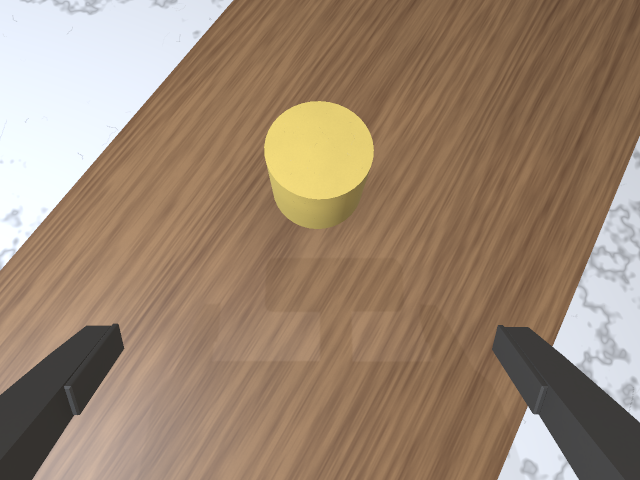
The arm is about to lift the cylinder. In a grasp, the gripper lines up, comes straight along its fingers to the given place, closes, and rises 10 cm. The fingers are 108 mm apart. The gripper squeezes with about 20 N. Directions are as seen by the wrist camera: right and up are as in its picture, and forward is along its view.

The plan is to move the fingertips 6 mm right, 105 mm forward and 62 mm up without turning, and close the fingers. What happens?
It slips out of the fingers as they lift.

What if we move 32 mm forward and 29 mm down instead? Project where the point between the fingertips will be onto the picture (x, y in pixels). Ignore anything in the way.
(312, 394)

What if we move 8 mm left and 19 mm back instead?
(275, 355)

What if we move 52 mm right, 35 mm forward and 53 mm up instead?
(449, 173)

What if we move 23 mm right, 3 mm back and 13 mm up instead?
(391, 293)

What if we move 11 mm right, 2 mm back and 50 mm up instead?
(349, 161)

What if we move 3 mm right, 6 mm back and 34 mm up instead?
(318, 217)

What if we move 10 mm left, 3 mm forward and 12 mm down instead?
(276, 374)
